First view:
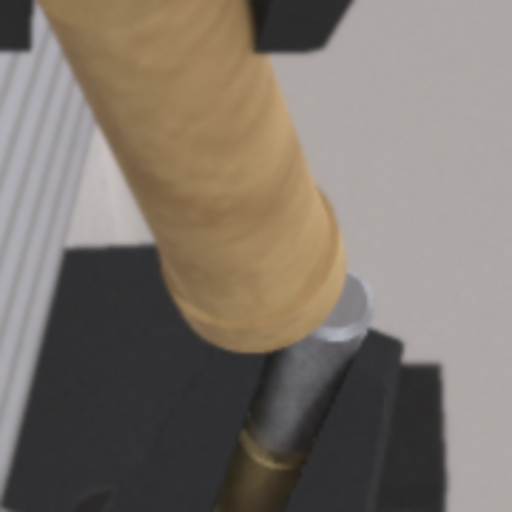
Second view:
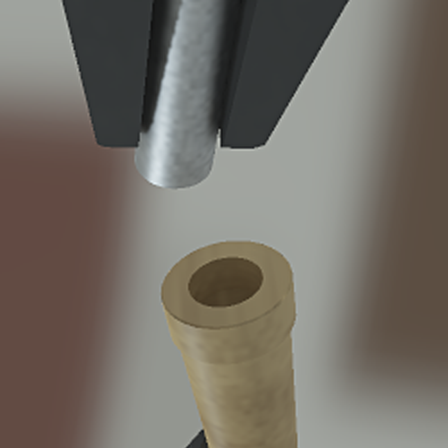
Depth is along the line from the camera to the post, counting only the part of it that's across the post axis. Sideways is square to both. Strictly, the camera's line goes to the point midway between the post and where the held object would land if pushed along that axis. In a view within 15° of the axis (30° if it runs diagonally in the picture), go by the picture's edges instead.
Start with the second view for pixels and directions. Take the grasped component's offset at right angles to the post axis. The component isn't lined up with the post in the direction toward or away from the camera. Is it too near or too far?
Too near

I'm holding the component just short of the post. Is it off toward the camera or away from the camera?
It's off toward the camera.

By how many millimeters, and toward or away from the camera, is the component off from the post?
7.3 mm toward the camera.

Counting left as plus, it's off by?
-11.0 mm

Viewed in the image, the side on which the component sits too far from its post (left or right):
Right

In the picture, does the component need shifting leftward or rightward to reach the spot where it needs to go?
It needs shifting leftward.

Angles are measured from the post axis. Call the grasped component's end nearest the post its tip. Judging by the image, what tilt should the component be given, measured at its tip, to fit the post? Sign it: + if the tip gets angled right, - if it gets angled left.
17°

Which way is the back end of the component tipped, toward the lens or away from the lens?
Toward the lens
